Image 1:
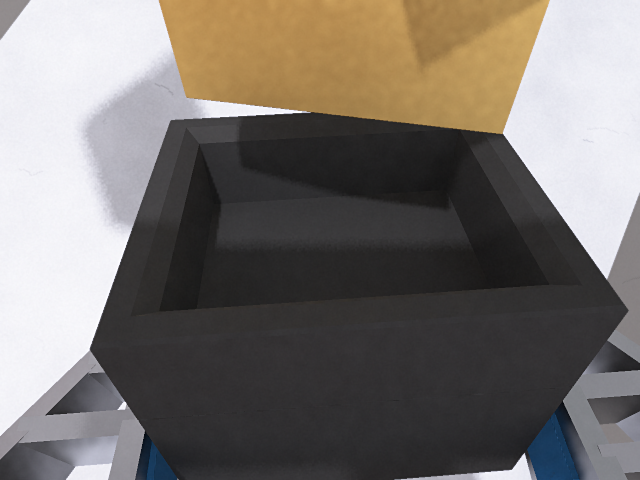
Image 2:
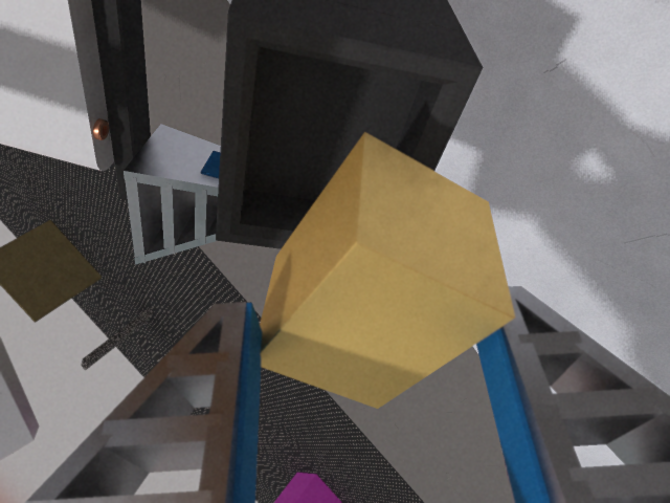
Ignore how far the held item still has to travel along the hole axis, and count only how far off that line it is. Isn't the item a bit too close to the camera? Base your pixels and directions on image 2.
No

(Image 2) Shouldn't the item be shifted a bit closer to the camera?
Yes

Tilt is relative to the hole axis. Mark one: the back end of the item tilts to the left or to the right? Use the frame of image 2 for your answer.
left

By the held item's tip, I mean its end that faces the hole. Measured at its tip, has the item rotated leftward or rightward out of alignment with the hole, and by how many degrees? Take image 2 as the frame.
Rightward, 6°

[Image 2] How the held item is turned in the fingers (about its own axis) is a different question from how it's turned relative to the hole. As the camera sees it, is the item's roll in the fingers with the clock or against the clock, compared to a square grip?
with the clock

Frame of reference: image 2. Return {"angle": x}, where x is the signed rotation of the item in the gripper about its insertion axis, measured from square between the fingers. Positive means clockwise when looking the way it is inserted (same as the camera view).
{"angle": 32}

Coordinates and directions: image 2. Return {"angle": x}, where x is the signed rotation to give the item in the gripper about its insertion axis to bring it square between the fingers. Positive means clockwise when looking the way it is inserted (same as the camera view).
{"angle": -32}

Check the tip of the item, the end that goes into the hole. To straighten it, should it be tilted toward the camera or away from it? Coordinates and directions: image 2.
Toward the camera

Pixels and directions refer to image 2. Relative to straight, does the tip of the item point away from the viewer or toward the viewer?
away

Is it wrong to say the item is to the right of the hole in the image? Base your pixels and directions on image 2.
No

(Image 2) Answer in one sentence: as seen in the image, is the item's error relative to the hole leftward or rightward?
Its error is rightward.

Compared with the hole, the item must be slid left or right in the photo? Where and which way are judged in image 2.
Left

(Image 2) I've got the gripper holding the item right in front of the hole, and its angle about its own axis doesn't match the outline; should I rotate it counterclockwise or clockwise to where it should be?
Rotate it 17° counterclockwise.

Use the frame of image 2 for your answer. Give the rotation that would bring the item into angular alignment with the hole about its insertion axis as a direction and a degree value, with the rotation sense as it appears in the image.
anticlockwise 17 deg

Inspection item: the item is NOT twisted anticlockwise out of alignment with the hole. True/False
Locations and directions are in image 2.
True
